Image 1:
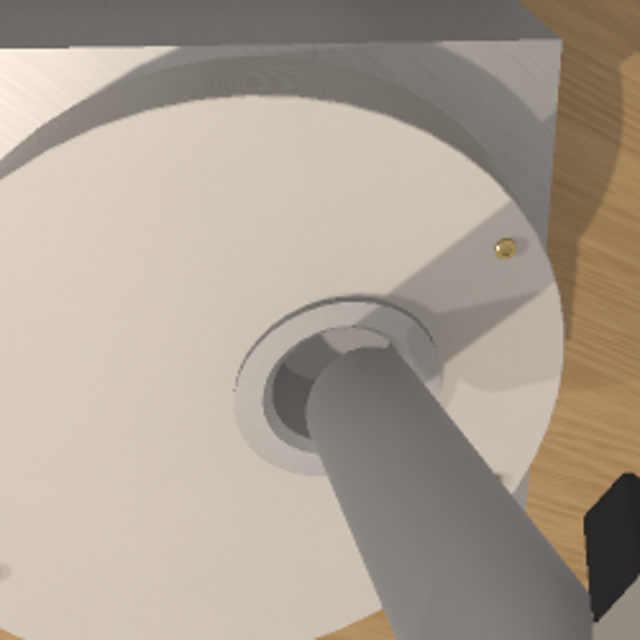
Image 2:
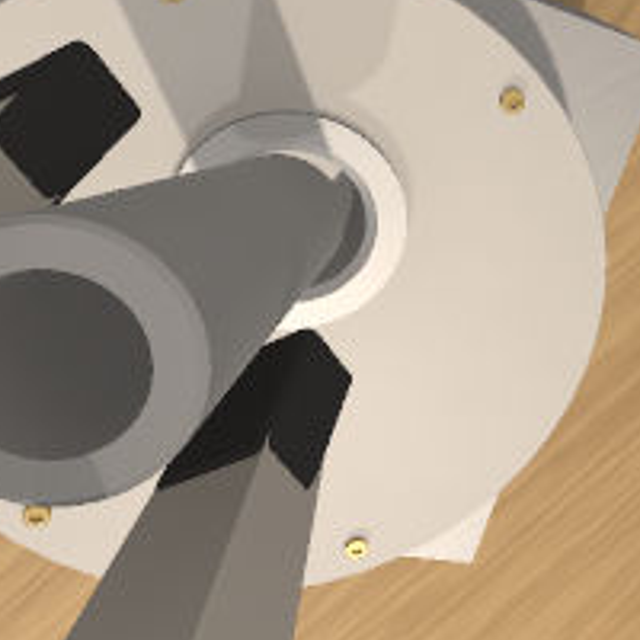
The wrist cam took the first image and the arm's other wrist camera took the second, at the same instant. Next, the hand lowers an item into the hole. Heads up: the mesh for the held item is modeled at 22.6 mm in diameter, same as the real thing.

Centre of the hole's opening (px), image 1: (341, 391)
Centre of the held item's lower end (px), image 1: (362, 402)
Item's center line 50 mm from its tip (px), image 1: (446, 543)
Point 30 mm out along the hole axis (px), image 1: (352, 503)
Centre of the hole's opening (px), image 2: (291, 225)
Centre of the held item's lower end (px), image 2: (279, 217)
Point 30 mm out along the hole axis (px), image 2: (304, 285)
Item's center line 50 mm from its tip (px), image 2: (219, 256)
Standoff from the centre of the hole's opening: 8.9 mm
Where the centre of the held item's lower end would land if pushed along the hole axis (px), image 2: (276, 202)
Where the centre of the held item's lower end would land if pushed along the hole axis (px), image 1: (358, 373)
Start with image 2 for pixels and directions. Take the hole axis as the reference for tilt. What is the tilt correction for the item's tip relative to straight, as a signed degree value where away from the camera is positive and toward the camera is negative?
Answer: -14°
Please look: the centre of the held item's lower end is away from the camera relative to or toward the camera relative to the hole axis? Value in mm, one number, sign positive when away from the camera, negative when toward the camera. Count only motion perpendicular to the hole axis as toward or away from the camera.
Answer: -4.9
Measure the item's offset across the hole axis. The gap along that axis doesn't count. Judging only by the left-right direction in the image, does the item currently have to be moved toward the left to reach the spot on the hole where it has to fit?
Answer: No
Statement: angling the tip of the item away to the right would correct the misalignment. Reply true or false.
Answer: false
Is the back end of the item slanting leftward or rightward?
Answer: It slants leftward.
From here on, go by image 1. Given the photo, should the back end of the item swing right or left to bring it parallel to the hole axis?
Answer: Left
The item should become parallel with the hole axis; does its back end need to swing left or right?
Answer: Left
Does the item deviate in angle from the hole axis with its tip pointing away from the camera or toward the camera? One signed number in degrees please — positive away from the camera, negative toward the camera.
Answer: 14
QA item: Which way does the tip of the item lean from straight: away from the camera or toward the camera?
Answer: The tip leans 14° away from the camera.
